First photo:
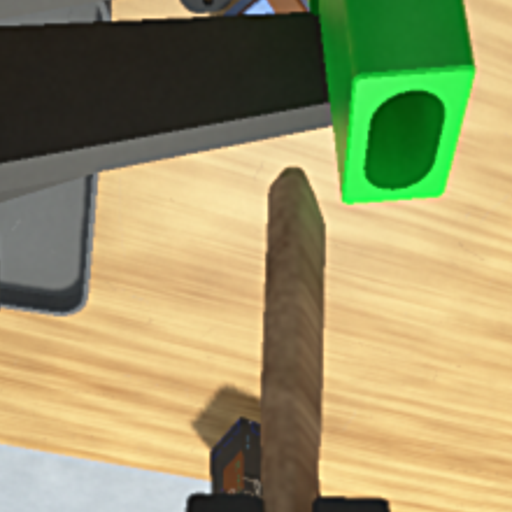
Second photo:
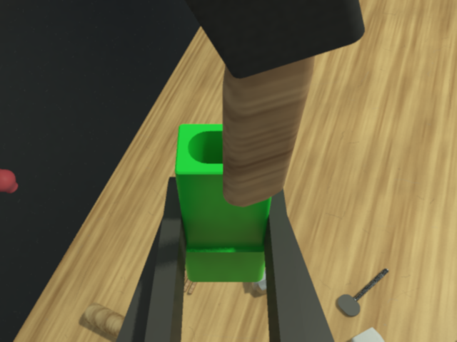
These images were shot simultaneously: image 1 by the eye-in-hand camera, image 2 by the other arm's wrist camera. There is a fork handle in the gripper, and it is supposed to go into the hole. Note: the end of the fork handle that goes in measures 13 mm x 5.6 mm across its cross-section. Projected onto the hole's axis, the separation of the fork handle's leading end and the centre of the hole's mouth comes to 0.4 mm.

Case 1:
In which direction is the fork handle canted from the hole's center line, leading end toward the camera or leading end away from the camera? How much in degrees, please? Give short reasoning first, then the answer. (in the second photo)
If it were straight, the fork handle would be seen about 33° from end-on
It's seen about 27° from end-on
Its back end leans 33 - 27 = 6° toward the camera, so its leading end points away from the camera
Answer: Away, 6 deg
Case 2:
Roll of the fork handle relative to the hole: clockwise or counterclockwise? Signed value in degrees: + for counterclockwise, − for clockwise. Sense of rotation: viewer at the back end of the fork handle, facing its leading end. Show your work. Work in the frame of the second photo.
Across its leading end, its midline runs from (235, 202) to (269, 190)
Matched to the hole, that would run from (234, 196) to (271, 196)
So it's rolled about 20° counterclockwise
Answer: 20
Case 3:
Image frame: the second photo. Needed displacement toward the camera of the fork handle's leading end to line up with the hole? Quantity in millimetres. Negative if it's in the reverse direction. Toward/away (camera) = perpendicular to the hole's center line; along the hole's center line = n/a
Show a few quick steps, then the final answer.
The second photo: leading end at (252, 196), hole at (225, 146)
The first photo: leading end at (298, 185), hole at (403, 143)
Let g be the gap along the axis, d the offset away from the second photo's camera, and s the offset to the right in the second photo
s ≈ 6.6 mm
In the second photo it looks -10.5 mm out along the axis: 0.64 g + 0.77 d - 0.04 s = -10.5
In the first photo it looks -15.0 mm across the axis (right is positive): 0.96 d - 0.29 s = -15.0
Solving: g = 0.4 mm, d = -13.6 mm
Answer: -13.6
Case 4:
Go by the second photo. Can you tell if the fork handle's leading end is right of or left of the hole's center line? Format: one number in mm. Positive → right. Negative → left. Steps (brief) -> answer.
Leading end at (252, 196), hole at (225, 146)
Gap along the axis ≈ 0.4 mm
Pushed straight in, it lands at (252, 197)
Its miss has a component of 29.5 px right
Scale that way ≈ 4.51 px/mm
Offset = 29.5 / 4.51 = 6.5 mm
Answer: 6.5
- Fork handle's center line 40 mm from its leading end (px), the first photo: (291, 447)
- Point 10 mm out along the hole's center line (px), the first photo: (412, 206)
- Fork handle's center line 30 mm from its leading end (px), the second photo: (264, 105)
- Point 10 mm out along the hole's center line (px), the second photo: (225, 116)
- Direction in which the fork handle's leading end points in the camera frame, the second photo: [0.00, 0.51, 0.86]
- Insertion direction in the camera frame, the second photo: [0.00, 0.60, 0.80]
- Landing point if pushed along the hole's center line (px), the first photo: (298, 183)
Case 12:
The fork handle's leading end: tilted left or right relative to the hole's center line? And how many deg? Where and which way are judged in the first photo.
Right, 6 deg
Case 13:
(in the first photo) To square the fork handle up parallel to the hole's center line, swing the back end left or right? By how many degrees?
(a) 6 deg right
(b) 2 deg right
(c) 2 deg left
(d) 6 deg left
a
